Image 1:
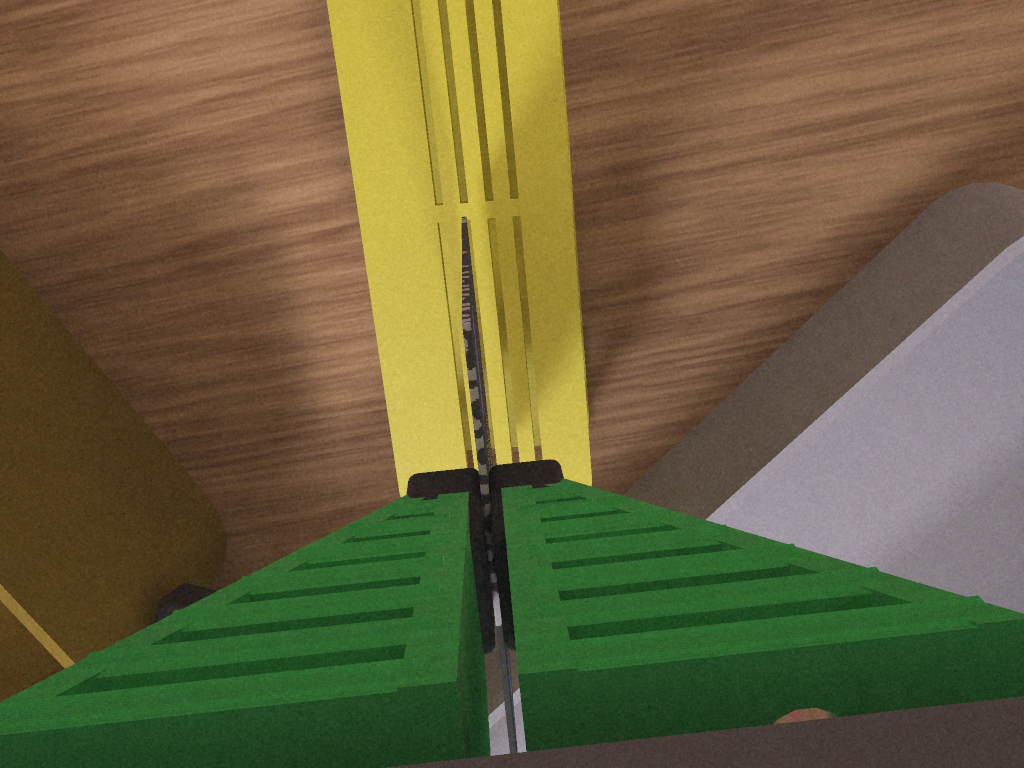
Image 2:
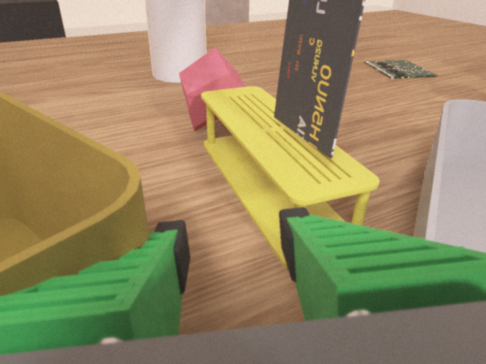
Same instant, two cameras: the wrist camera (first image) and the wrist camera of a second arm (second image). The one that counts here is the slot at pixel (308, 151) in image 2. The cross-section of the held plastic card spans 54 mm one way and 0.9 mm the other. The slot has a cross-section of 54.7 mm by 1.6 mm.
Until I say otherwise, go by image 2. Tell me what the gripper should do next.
Tilt the held plastic card's tail end 4° to the left and 6° toward the viewer, pivoting on its tip. Shift the held plastic card 4.9 mm to the right. Then slide it straight in.
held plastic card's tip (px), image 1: (479, 355)
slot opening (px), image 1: (504, 352)
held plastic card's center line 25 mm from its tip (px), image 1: (481, 393)
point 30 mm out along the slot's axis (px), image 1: (494, 407)
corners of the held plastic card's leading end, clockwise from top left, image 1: (462, 224), (467, 223), (494, 476), (489, 477)
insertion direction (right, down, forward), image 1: [0.06, -0.35, 0.94]
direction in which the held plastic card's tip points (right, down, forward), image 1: [-0.05, -0.29, 0.96]
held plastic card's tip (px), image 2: (299, 135)
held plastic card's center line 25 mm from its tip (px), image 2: (308, 81)
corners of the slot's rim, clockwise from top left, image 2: (282, 129), (284, 129), (341, 178), (338, 178)
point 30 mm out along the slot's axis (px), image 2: (315, 88)
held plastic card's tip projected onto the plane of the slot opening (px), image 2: (298, 150)
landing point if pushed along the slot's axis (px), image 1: (482, 343)

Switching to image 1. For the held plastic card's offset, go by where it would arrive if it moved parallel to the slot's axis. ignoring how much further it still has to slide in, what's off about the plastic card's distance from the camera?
it's too close

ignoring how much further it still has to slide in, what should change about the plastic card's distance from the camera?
make it farther
